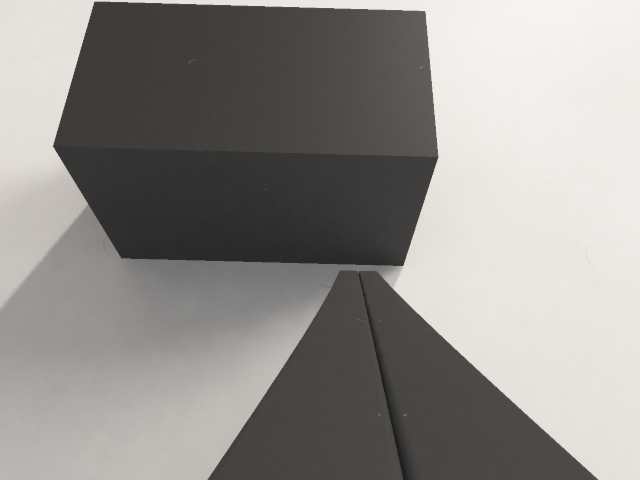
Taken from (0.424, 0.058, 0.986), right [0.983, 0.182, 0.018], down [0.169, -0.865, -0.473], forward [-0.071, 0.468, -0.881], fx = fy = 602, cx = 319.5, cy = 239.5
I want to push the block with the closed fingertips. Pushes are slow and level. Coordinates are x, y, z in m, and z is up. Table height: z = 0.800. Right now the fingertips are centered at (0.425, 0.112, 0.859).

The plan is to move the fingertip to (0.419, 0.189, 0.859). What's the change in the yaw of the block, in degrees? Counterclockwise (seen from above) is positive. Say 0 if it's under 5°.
36

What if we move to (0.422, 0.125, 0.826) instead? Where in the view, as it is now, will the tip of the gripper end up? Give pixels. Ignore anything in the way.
(344, 301)

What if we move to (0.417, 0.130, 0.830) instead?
(333, 278)

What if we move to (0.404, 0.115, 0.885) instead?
(262, 217)

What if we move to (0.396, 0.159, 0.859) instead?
(276, 121)

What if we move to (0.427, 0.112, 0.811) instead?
(353, 366)

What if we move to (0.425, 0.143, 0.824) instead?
(364, 251)
